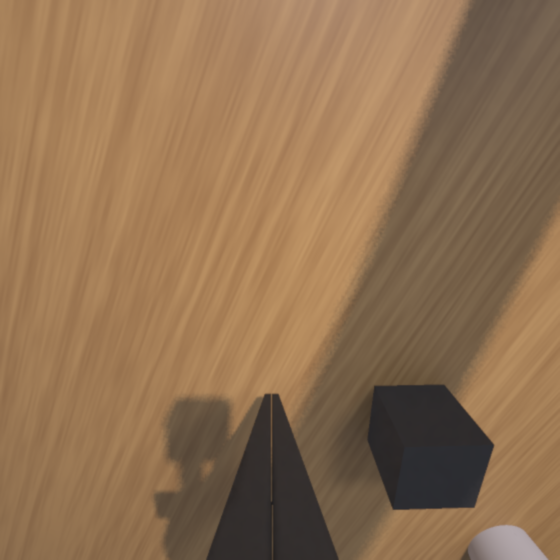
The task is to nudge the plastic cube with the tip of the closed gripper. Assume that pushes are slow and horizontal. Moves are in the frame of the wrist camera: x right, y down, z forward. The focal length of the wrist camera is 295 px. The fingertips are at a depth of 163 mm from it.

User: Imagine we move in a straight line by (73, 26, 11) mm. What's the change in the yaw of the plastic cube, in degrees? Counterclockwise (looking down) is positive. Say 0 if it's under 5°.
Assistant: 0

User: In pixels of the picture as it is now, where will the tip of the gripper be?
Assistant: (395, 435)

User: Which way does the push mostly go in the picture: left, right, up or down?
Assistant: right

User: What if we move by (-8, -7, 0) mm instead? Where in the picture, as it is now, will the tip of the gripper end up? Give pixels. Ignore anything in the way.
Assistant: (256, 386)

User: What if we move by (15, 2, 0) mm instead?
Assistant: (299, 401)

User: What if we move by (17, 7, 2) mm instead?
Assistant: (301, 410)
